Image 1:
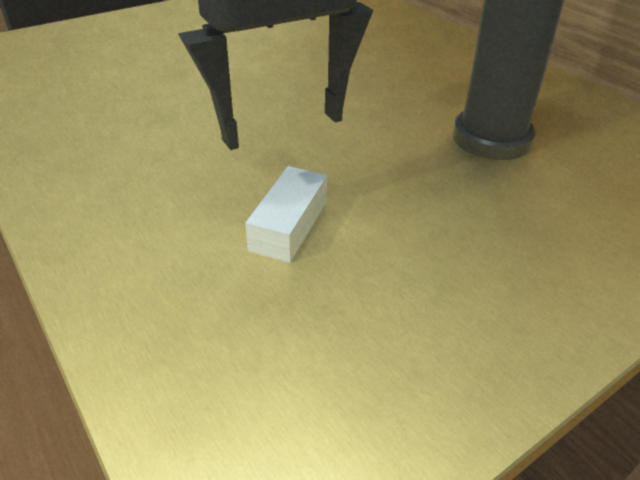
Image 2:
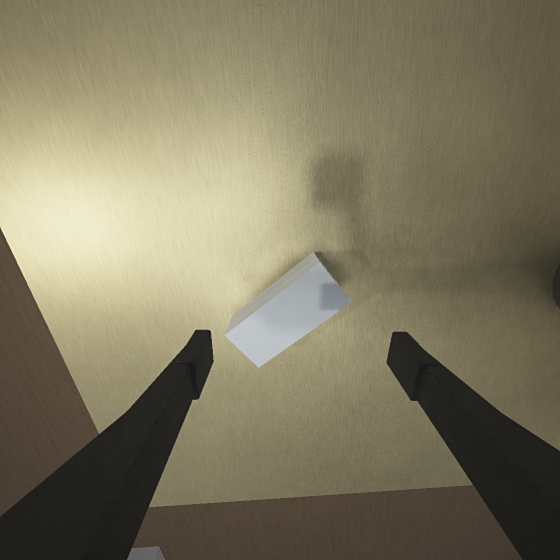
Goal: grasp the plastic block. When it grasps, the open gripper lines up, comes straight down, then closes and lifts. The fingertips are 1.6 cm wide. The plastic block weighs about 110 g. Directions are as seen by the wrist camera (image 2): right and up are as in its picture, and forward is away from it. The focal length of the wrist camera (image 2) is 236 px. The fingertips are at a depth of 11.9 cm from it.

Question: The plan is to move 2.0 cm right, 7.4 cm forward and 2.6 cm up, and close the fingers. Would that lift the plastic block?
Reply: No

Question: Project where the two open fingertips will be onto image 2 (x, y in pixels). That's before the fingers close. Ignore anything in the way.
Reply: (262, 289) and (371, 290)

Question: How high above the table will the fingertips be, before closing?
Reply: 1.3 cm

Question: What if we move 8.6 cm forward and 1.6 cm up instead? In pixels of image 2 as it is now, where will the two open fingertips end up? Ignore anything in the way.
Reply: (241, 299) and (343, 300)

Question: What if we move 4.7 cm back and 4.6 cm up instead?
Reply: (168, 237) and (459, 241)

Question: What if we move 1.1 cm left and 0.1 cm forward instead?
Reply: (191, 345) and (365, 346)

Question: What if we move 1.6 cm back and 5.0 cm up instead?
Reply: (202, 241) and (404, 244)
